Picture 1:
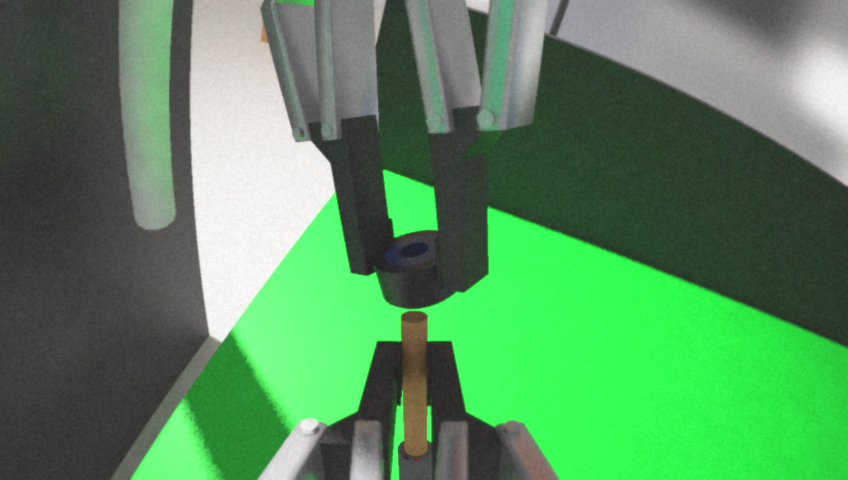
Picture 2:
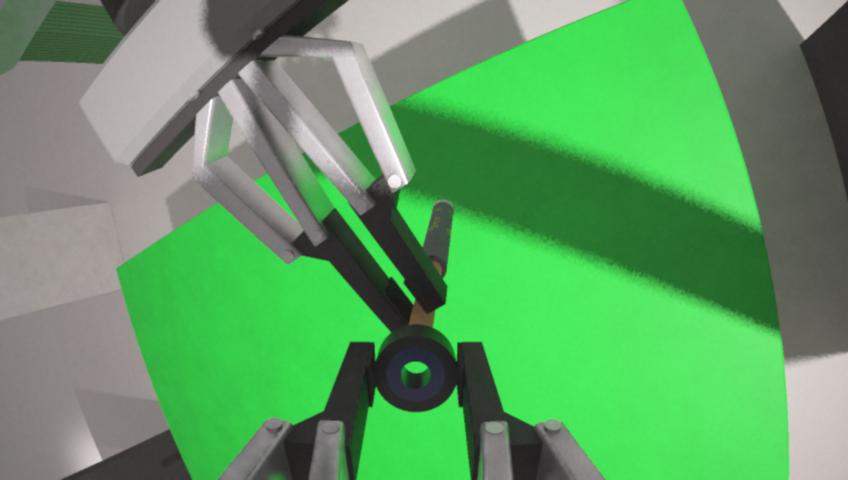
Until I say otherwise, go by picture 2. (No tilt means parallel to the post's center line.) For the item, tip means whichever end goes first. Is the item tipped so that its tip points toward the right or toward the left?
Its tip points toward the left.
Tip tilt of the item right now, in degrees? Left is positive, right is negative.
+3°
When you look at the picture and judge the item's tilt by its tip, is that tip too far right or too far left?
The tip is too far left.
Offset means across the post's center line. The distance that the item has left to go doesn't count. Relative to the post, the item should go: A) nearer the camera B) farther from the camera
A
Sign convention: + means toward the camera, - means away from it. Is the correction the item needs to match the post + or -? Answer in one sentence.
The correction is +.
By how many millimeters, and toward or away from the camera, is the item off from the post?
5.1 mm away from the camera.
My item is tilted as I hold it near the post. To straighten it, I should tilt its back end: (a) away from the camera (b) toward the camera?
a
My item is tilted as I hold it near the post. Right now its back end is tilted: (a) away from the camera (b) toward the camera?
b
